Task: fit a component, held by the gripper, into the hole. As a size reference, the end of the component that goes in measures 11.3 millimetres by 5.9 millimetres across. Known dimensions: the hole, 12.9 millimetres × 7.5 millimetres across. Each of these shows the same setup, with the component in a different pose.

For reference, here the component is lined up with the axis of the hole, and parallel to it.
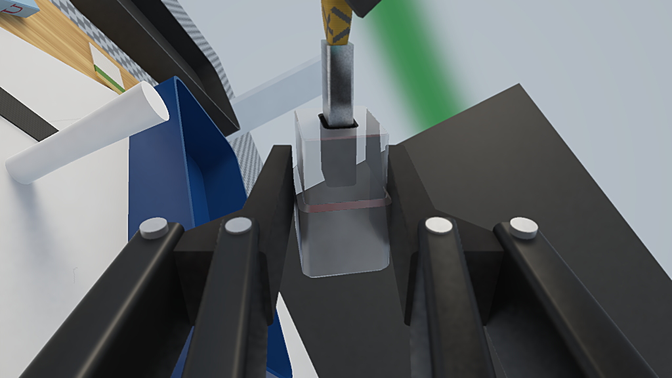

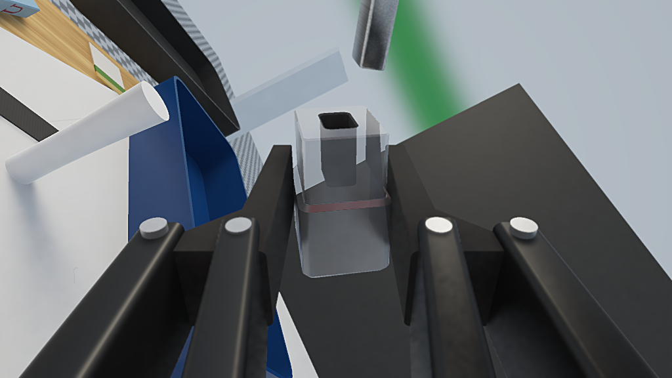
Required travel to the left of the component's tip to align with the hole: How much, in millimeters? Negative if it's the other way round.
7.1
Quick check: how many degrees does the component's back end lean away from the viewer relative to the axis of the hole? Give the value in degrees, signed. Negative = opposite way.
-3
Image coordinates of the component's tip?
(367, 63)
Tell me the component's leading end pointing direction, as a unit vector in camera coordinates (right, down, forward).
[-0.15, 0.86, 0.49]

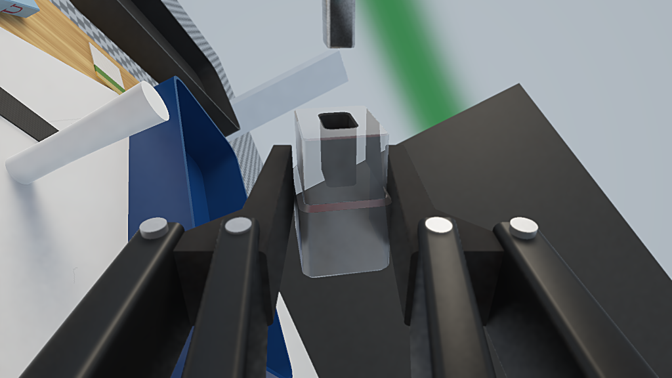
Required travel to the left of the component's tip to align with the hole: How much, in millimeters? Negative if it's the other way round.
0.3
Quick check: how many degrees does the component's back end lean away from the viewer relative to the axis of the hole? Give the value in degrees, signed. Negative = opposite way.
0
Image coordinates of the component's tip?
(338, 44)
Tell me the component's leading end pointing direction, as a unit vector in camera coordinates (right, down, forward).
[0.01, 0.90, 0.44]

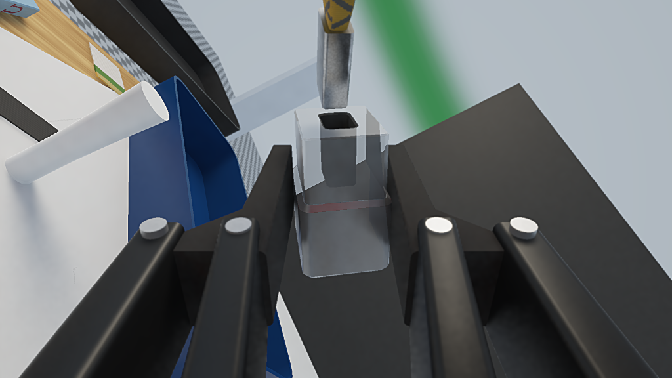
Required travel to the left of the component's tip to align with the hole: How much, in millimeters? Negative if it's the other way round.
-1.4
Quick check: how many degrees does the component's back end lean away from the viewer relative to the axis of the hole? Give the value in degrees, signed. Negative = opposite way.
-21
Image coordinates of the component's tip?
(331, 94)
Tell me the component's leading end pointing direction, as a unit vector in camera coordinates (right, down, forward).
[-0.06, 0.68, 0.73]

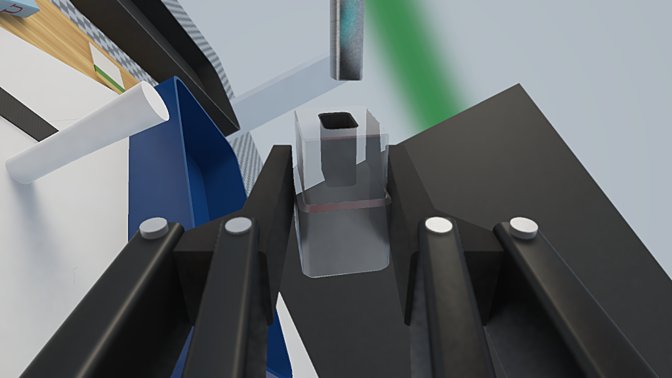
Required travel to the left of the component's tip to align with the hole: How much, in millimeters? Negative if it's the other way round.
1.9
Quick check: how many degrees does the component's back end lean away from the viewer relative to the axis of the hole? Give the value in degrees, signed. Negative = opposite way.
7
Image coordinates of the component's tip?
(345, 78)
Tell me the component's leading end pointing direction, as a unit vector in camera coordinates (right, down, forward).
[0.00, 0.95, 0.33]

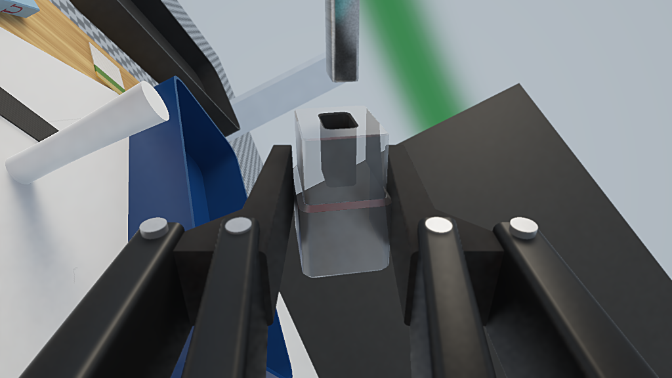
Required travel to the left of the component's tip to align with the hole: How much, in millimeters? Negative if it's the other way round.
1.1
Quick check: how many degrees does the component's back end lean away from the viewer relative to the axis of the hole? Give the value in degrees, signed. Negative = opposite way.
0
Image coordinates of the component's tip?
(341, 77)
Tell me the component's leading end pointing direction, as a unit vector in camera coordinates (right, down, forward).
[0.01, 0.90, 0.44]
